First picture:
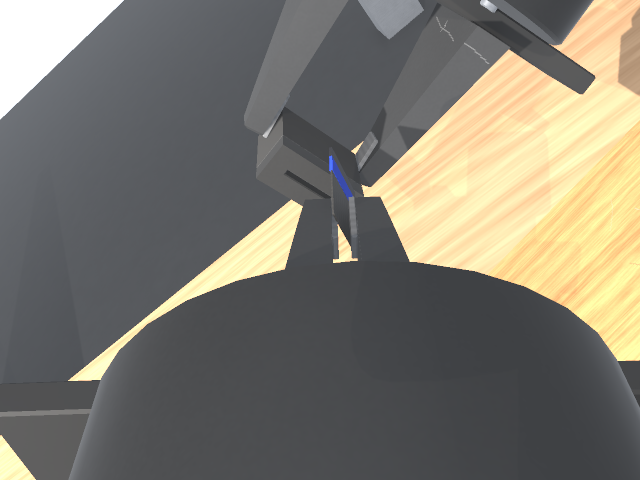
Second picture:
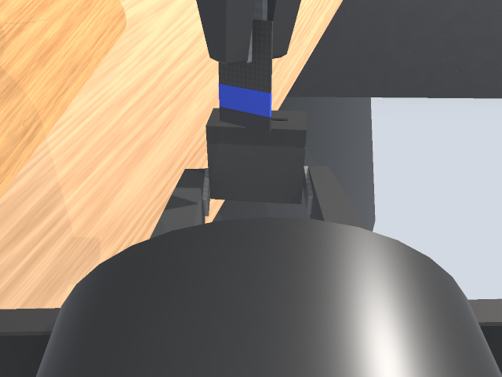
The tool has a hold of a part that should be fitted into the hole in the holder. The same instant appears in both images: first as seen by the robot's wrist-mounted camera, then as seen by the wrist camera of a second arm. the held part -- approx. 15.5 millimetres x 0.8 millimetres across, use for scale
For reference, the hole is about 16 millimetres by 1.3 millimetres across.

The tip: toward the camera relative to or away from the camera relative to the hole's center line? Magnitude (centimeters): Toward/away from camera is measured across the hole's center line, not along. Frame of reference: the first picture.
toward, 0.53 cm
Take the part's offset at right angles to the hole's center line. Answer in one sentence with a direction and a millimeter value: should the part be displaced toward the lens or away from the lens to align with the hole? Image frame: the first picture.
It should be displaced 5.3 mm away from the lens.
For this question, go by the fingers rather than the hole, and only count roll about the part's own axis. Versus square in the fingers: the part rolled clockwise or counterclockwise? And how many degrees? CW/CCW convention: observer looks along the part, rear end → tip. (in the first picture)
counterclockwise, 21°
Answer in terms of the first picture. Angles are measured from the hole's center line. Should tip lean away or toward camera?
away
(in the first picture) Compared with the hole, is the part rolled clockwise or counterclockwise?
clockwise
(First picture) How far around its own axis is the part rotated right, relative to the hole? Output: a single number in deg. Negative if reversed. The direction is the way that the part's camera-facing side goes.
+28
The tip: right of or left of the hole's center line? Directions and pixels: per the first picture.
right
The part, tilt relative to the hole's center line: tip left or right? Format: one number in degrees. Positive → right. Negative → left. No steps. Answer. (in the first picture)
+3
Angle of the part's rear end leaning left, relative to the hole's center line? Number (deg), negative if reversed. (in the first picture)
+3
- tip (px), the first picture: (342, 170)
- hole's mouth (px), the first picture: (311, 187)
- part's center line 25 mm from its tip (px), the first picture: (346, 233)
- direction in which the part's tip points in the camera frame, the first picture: [-0.01, -0.66, 0.75]
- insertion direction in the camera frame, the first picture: [-0.06, -0.61, 0.79]
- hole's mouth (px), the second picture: (257, 118)
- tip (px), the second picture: (244, 126)
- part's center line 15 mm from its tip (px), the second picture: (244, 67)
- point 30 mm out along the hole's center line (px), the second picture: (258, 4)
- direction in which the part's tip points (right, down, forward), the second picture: [0.00, 0.88, 0.47]
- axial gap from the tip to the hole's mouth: 0.21 cm
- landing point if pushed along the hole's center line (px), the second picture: (244, 133)
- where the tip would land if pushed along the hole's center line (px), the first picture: (341, 166)
